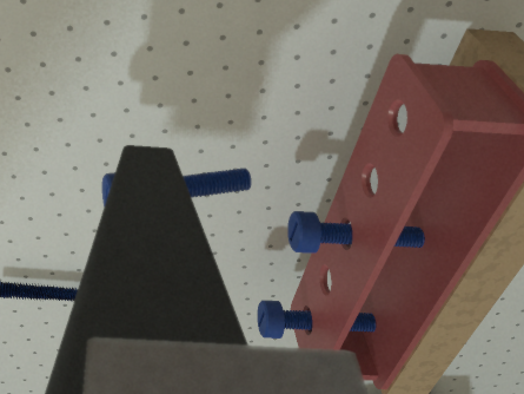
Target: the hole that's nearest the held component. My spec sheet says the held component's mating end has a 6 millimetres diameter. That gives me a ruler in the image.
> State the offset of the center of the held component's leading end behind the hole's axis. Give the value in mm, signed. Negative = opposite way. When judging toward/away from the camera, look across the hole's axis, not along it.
-0.3
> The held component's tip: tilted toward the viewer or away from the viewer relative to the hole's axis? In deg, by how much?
away, 10°
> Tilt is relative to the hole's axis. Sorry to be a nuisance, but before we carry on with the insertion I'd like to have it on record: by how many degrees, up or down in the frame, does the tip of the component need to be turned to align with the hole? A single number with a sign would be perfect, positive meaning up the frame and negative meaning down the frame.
-9°
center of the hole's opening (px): [369, 180]
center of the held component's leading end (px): [246, 178]
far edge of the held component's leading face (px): [242, 178]
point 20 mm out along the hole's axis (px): [296, 176]
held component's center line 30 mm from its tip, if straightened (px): [132, 172]
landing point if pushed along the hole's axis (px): [370, 185]
